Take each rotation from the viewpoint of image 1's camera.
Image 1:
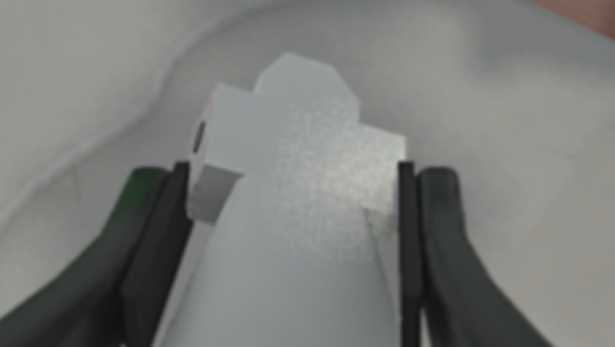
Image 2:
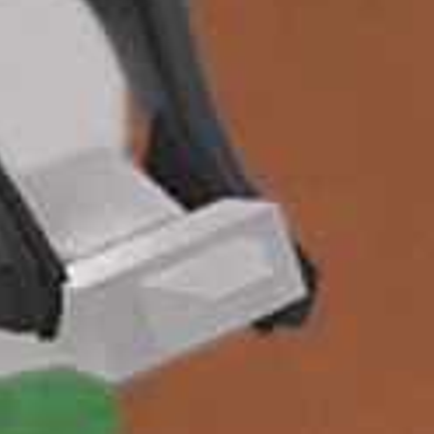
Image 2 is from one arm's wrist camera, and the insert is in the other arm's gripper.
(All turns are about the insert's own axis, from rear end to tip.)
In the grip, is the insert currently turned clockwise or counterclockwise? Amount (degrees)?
22° clockwise
